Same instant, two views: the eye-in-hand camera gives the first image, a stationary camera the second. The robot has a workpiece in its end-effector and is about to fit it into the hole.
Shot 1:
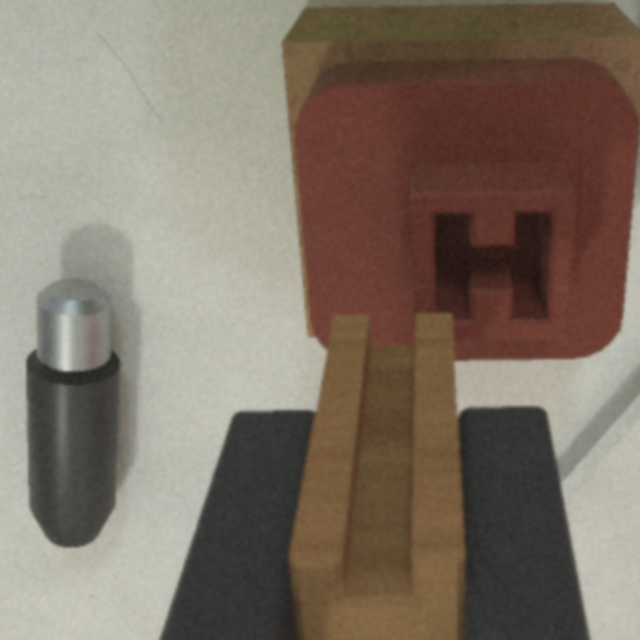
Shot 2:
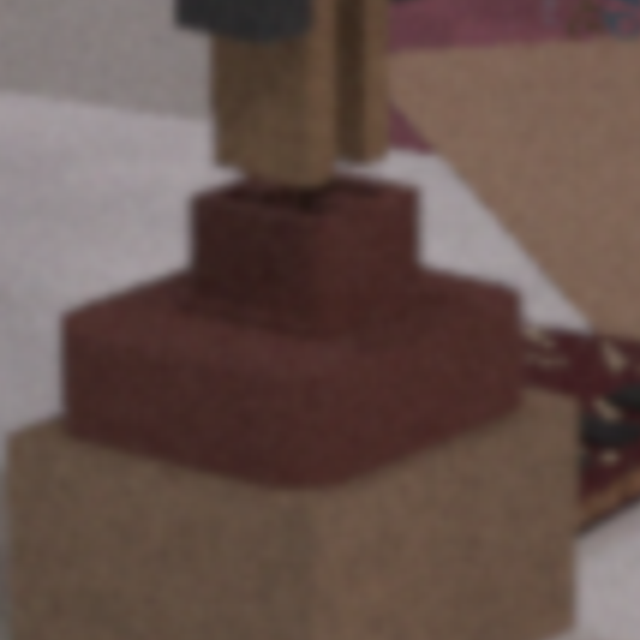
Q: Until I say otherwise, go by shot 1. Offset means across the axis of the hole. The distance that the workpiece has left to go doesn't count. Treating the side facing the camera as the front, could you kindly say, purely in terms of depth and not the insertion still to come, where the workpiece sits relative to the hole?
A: Behind it
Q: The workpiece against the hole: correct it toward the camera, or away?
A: toward the camera
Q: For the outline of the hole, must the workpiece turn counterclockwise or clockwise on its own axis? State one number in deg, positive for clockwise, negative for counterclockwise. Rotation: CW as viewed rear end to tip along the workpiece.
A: 0
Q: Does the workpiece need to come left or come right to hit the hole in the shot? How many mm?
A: Right, 11.5 mm
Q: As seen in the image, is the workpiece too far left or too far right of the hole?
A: Too far left
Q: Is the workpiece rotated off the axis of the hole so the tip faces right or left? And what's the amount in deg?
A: 0 deg
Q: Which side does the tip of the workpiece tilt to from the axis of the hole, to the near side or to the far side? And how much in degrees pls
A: 0 deg
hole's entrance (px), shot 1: (492, 269)
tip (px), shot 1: (395, 363)
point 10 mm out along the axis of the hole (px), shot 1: (497, 307)
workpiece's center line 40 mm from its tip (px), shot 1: (381, 607)
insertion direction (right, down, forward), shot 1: [0.00, -0.49, 0.87]
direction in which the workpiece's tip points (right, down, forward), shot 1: [-0.01, -0.50, 0.87]
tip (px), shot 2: (299, 165)
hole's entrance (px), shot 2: (305, 190)
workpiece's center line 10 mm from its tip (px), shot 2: (299, 73)
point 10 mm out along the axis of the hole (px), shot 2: (303, 100)
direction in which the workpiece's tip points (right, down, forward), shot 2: [-0.01, 0.93, 0.37]
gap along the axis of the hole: 6.8 mm
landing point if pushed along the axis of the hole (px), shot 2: (300, 227)
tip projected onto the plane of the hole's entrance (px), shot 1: (396, 336)
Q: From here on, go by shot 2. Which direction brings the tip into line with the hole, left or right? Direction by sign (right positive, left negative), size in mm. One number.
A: +0.5
